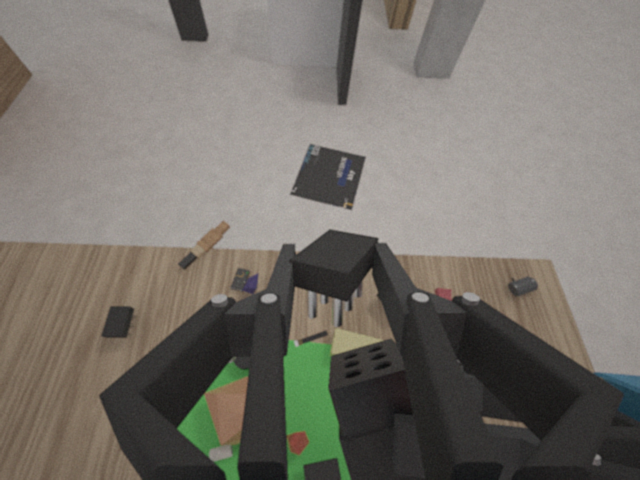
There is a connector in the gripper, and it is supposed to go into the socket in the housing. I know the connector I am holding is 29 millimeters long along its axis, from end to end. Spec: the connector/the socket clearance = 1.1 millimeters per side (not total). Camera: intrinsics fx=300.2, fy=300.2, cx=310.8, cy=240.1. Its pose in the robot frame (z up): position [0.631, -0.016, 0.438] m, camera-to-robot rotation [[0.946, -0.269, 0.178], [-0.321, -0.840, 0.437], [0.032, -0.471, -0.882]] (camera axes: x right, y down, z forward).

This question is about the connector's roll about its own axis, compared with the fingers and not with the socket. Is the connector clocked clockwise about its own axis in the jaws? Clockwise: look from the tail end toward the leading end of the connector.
Yes
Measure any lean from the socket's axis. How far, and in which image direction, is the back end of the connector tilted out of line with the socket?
16° to the right
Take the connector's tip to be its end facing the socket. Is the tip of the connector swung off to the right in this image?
No.
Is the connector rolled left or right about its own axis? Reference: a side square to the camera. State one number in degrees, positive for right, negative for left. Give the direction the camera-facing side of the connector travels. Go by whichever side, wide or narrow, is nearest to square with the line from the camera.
-24
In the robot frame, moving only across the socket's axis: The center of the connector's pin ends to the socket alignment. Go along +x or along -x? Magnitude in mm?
+x, 3.8 mm
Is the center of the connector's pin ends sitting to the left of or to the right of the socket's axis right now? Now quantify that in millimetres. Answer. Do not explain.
Left, 4.9 mm
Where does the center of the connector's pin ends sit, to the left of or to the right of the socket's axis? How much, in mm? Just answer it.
Left, 4.9 mm
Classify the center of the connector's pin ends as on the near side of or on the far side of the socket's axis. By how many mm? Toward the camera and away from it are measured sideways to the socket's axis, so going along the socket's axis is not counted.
Far side, 5.0 mm
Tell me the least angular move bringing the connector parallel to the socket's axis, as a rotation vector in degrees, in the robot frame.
[-32, -3, 9]
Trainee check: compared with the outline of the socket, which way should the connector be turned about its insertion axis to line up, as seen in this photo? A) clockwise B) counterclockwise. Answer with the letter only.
B
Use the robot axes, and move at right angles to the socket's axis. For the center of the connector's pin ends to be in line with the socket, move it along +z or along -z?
+z
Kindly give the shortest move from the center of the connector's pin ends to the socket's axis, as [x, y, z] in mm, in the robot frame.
[3.8, -2.0, 5.6]
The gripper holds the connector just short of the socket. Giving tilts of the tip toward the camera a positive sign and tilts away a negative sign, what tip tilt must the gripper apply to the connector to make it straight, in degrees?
+30°
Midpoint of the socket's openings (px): [364, 360]
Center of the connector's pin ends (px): [336, 304]
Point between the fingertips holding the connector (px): [334, 259]
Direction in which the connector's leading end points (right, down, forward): [0.02, 0.92, 0.40]
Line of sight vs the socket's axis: 73 degrees
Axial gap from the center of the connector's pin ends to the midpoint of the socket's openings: 25.8 mm
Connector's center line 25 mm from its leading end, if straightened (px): [320, 253]
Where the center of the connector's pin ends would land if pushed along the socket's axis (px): [353, 359]
